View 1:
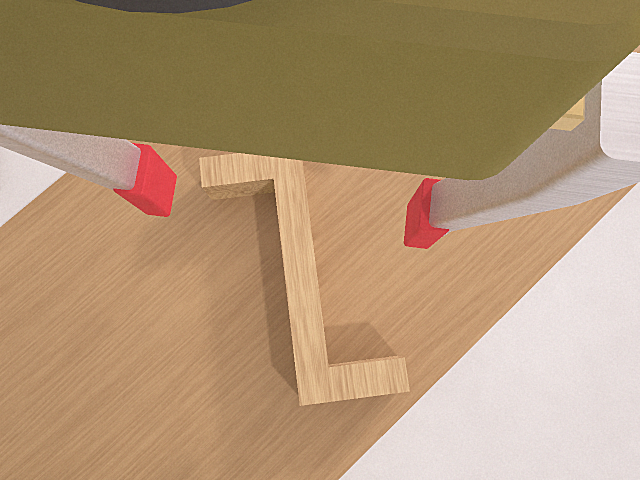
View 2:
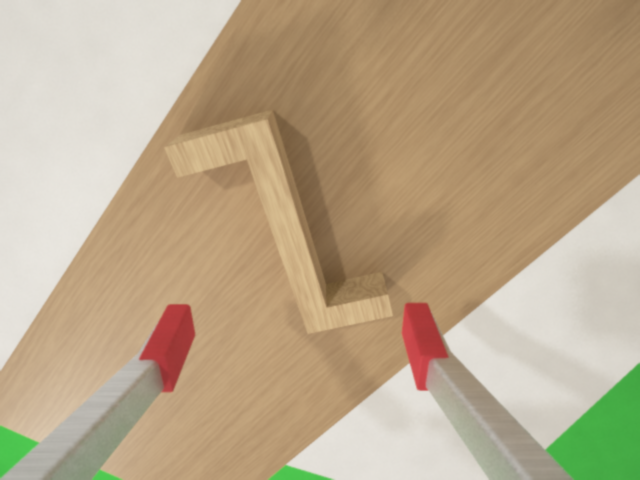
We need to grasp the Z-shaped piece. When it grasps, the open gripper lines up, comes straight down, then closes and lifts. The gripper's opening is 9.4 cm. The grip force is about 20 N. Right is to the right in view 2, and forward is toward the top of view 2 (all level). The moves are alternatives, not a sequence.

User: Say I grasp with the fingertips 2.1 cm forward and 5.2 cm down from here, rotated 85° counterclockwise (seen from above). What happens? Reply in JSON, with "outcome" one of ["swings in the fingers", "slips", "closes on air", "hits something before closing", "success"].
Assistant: {"outcome": "hits something before closing"}

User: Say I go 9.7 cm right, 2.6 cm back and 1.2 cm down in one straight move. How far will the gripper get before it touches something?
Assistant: All the way

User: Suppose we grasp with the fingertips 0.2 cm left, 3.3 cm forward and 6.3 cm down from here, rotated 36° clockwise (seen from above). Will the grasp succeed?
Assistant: No

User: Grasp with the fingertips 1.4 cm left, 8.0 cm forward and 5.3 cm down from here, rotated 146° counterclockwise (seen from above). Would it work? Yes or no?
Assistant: No

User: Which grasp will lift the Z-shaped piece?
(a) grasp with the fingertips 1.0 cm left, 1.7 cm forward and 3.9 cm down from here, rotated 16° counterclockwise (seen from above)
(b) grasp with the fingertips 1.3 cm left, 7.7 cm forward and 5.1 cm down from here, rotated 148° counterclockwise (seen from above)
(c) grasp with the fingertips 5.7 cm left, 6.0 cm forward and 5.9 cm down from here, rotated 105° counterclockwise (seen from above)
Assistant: (c)

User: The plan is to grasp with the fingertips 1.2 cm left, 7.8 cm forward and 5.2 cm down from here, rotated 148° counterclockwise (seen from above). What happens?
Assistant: It slips out as the fingers close.

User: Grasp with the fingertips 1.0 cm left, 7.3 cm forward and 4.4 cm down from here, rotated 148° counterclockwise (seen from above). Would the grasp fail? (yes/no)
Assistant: yes

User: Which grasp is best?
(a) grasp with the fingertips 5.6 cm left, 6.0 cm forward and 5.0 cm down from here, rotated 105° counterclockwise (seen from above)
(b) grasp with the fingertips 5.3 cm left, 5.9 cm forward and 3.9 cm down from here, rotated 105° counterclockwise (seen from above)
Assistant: (a)

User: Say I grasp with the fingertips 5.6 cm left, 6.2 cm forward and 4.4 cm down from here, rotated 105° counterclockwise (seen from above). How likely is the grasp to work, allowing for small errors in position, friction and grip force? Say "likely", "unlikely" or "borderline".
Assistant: borderline
